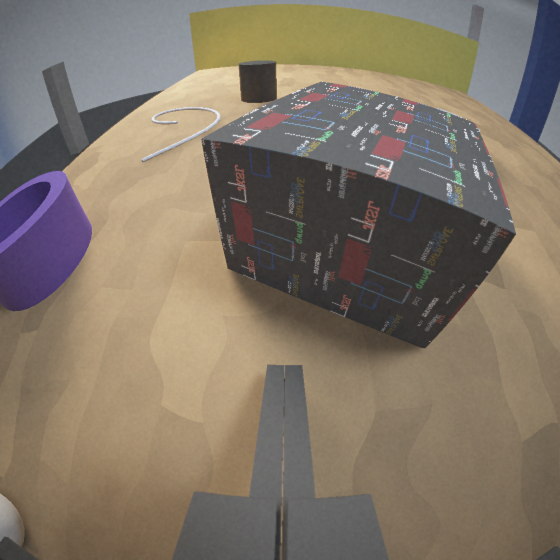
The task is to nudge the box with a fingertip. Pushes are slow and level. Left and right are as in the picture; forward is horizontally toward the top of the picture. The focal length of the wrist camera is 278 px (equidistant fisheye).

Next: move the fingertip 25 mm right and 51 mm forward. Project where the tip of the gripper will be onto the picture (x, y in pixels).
(332, 277)

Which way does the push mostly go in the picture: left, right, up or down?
up

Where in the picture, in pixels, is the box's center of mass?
(370, 180)

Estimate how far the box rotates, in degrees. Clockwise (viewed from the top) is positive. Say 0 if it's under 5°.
0
